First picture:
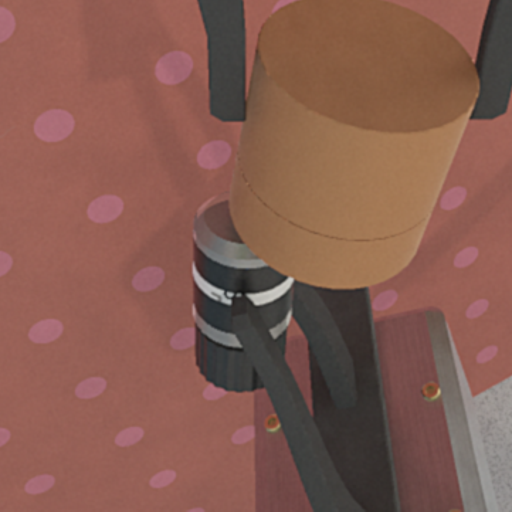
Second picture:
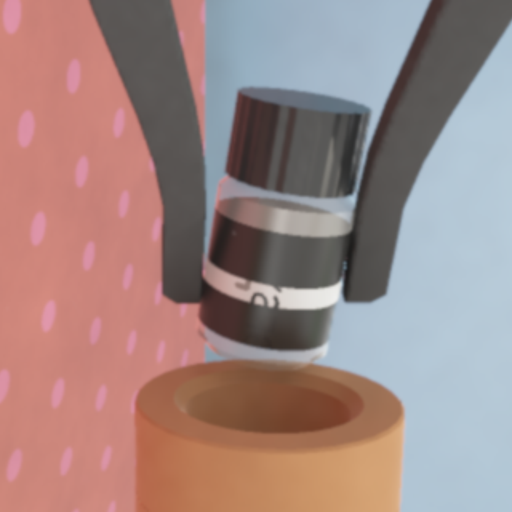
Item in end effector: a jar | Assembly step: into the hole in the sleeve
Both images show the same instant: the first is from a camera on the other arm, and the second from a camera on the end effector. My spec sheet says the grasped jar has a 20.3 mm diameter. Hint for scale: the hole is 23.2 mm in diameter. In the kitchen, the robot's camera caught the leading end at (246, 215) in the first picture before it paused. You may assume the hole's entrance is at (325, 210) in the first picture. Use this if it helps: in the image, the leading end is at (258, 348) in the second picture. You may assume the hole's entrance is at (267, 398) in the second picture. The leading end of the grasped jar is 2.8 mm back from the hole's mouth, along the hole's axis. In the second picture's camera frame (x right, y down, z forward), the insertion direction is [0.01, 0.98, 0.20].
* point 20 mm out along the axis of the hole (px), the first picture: (306, 276)
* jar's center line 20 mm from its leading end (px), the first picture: (242, 291)
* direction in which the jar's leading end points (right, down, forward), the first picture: [0.04, -0.86, -0.51]
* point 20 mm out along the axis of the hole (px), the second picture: (271, 259)
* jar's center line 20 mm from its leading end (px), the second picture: (281, 225)
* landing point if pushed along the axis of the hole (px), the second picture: (258, 365)
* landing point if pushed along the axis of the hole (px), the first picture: (248, 205)

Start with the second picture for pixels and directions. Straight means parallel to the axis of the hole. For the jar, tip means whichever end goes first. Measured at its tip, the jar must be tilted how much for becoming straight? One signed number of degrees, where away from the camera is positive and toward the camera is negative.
-5°

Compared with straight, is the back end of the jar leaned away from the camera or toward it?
Toward the camera

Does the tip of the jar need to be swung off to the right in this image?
Yes.

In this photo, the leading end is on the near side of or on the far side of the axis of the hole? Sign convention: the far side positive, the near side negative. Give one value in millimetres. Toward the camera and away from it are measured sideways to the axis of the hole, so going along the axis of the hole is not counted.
15

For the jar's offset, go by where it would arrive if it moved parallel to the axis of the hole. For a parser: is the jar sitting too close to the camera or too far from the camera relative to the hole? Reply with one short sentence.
It is too far from the camera.
